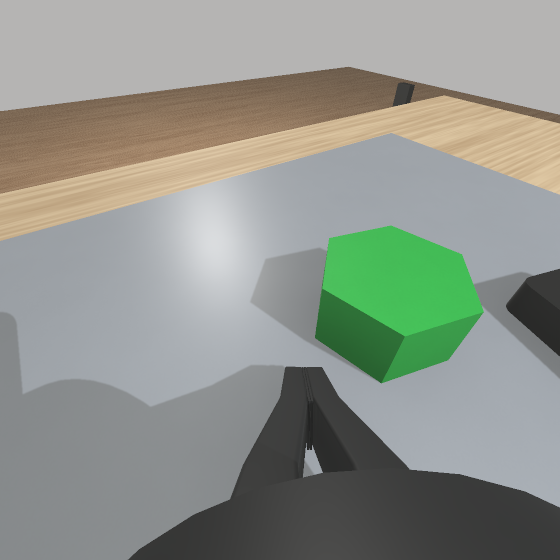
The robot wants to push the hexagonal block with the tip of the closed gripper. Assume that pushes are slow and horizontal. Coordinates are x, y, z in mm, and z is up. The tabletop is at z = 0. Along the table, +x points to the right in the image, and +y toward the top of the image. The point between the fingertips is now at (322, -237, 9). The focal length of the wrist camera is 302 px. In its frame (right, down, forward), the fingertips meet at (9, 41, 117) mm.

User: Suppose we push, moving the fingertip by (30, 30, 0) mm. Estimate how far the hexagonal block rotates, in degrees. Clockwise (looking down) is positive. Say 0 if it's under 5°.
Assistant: 0

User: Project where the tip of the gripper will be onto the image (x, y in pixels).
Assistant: (365, 324)
